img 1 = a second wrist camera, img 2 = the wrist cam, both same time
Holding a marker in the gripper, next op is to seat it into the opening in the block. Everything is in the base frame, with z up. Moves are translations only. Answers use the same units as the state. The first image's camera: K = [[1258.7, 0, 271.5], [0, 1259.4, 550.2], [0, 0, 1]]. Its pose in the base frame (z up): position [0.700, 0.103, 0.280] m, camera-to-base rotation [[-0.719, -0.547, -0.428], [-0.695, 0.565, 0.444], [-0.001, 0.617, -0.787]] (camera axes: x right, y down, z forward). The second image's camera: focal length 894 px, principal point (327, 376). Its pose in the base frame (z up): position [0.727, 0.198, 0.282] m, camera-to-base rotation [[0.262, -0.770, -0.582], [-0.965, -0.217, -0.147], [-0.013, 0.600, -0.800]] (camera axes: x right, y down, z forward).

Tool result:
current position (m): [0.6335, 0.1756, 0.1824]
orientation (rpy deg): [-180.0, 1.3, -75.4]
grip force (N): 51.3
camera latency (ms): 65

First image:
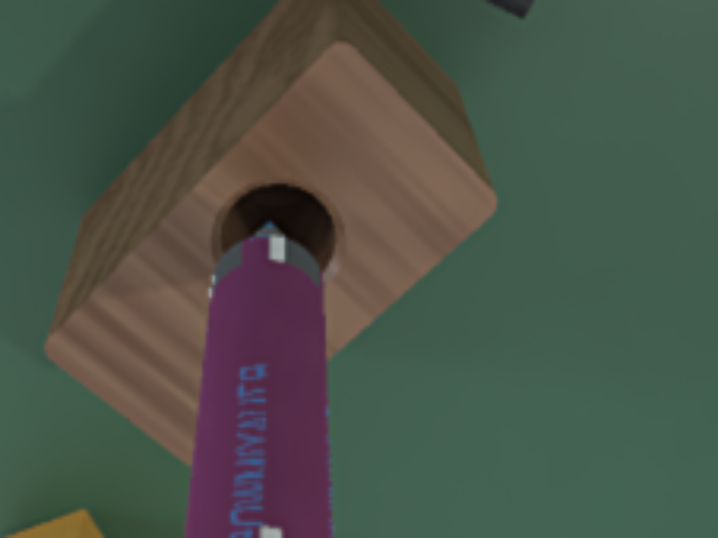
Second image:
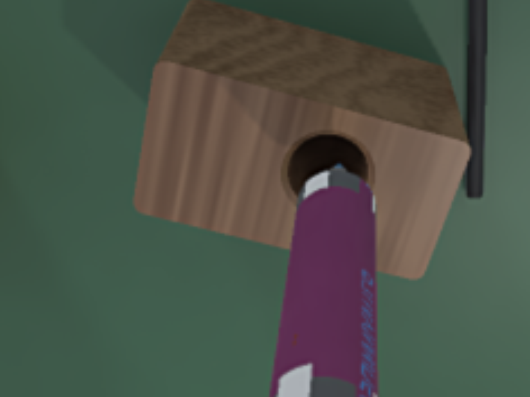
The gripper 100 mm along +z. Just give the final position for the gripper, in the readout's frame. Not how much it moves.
[0.6335, 0.1756, 0.2824]
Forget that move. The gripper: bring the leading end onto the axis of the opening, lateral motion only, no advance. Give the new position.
[0.6295, 0.1775, 0.1824]
